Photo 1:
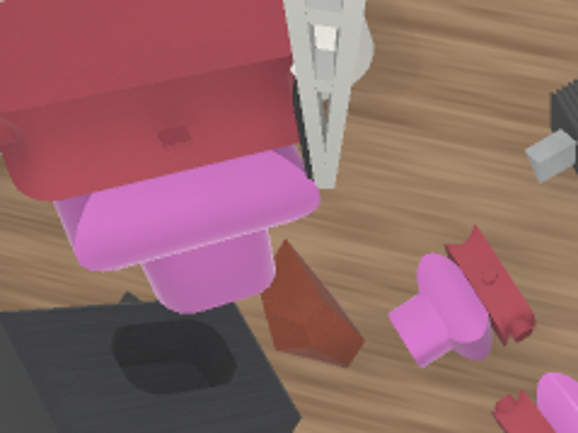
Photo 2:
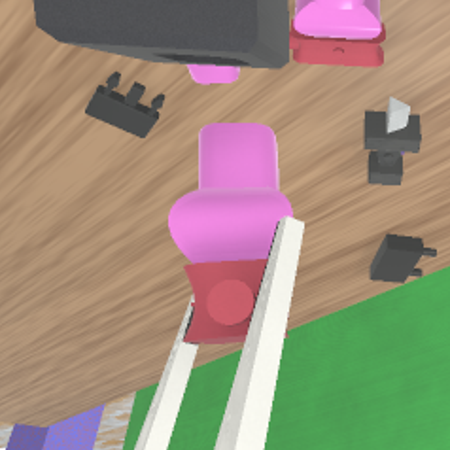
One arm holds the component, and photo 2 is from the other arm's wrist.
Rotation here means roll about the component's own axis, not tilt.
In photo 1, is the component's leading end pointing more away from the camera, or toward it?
away
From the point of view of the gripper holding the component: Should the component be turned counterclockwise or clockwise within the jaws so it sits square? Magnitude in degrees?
26 degrees clockwise
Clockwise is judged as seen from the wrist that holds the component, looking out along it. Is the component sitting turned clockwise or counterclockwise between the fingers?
counterclockwise
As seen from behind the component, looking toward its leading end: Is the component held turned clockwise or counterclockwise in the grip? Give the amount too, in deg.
26 degrees counterclockwise
